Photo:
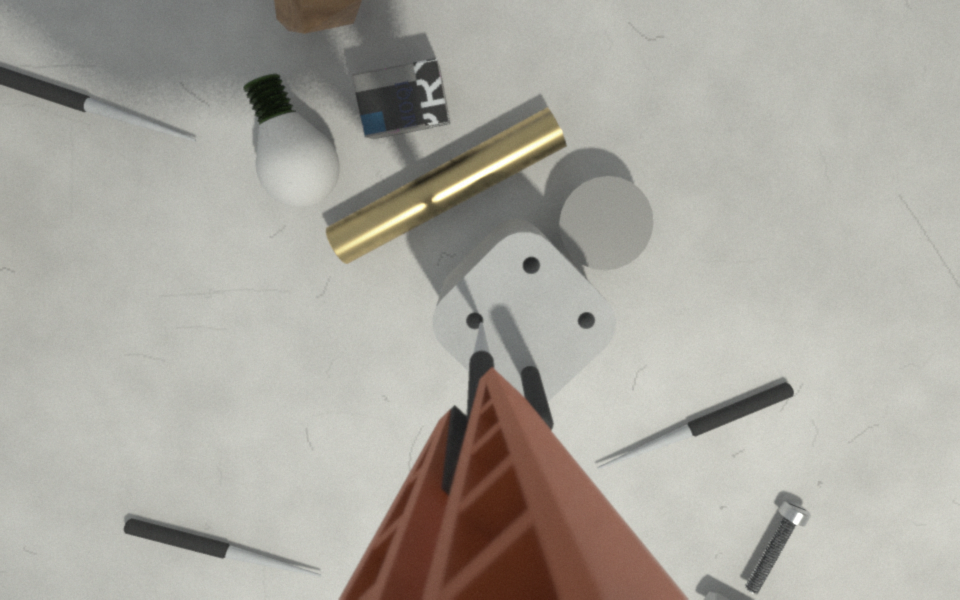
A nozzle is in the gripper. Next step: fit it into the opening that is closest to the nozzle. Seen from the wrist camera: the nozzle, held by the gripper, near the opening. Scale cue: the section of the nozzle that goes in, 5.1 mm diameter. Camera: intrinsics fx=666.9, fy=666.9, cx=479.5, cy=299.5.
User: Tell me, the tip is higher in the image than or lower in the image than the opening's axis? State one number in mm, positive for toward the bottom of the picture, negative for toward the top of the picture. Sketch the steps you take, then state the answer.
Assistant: Tip at [481, 324], opening at [474, 320]
Gap along the axis ≈ 3.0 mm
Pushed straight in, it lands at [481, 321]
Its miss has a component of 0.9 px toward the bottom of the picture
Scale that way ≈ 3.05 px/mm
Offset = 0.9 / 3.05 = 0.3 mm
Answer: +0.3

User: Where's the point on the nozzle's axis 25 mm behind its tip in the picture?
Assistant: [481, 345]

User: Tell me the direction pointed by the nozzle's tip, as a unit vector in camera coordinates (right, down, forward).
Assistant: [0.00, -0.20, 0.98]

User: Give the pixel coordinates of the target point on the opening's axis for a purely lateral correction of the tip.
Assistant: [474, 323]
